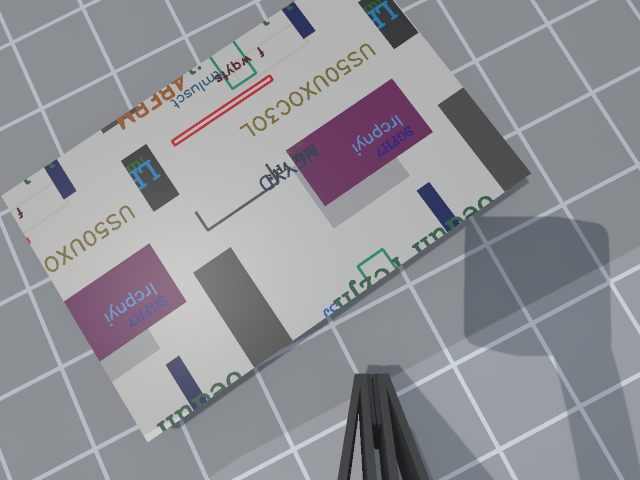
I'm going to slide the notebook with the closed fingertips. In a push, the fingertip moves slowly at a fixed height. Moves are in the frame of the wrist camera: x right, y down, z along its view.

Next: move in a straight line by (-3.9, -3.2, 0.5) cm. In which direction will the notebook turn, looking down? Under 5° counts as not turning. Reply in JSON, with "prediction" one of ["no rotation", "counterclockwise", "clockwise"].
{"prediction": "clockwise"}
